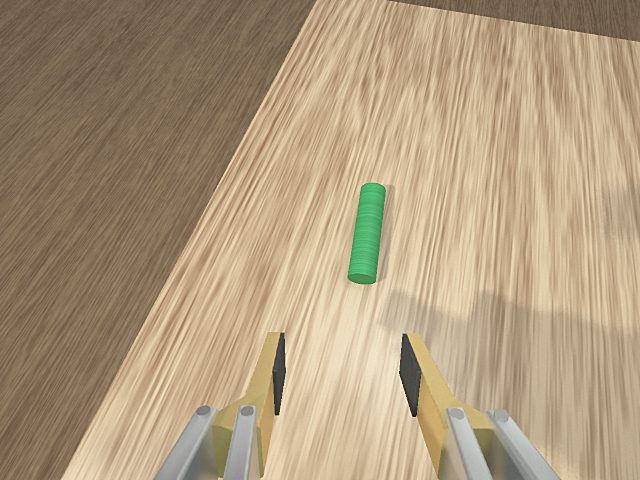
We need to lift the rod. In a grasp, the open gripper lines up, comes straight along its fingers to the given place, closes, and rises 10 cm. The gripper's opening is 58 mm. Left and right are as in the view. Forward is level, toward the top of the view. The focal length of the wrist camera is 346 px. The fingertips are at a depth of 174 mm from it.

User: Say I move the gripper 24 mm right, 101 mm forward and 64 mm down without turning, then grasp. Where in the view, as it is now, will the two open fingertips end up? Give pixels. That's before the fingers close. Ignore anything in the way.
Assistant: [328, 233] and [401, 234]

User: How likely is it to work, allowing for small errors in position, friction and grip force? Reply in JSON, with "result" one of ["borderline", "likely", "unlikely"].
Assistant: {"result": "unlikely"}
